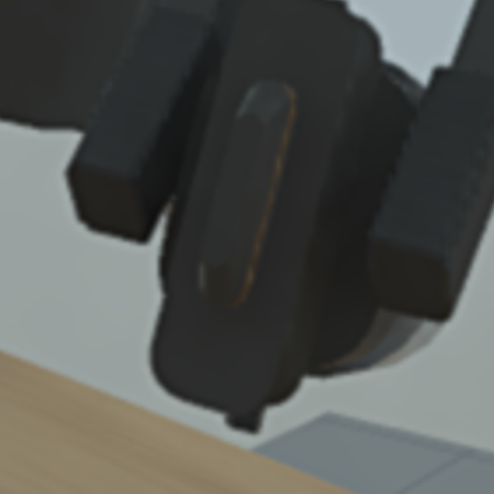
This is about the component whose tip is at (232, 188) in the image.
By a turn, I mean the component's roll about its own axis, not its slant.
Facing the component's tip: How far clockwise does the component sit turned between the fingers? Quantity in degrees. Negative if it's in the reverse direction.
2
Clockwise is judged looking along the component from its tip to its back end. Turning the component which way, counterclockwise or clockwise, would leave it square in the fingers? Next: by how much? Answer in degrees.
2 deg counterclockwise
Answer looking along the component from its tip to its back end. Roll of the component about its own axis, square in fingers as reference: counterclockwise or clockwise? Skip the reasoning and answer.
clockwise
